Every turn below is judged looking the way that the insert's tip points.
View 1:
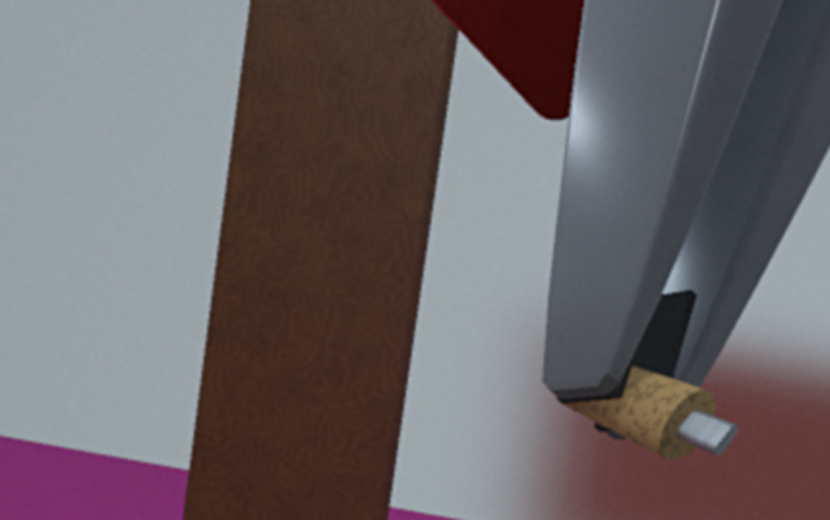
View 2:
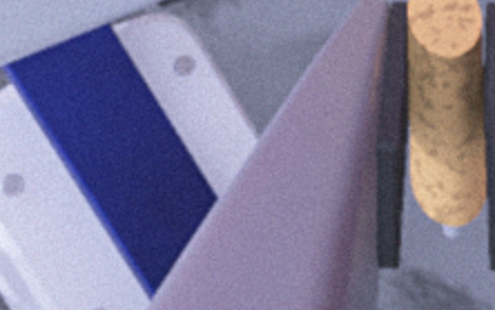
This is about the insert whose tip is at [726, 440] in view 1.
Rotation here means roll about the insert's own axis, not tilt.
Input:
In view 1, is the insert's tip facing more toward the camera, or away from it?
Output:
toward
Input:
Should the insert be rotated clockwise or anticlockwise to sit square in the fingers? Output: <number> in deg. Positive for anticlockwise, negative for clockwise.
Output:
-11
